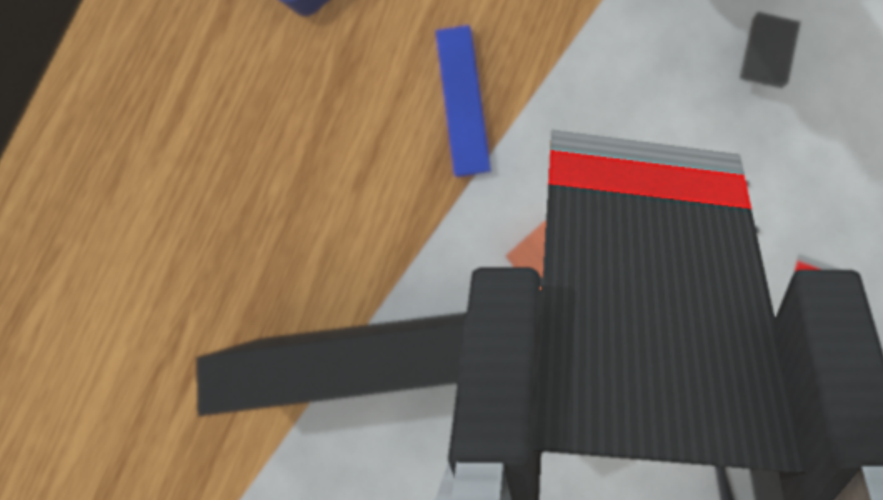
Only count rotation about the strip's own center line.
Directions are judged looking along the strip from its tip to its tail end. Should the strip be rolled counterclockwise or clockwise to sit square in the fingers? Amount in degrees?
clockwise, 10°

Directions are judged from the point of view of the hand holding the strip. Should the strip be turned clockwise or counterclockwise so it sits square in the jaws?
counterclockwise

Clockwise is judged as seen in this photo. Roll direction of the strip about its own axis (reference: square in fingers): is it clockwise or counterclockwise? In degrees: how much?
clockwise, 10°
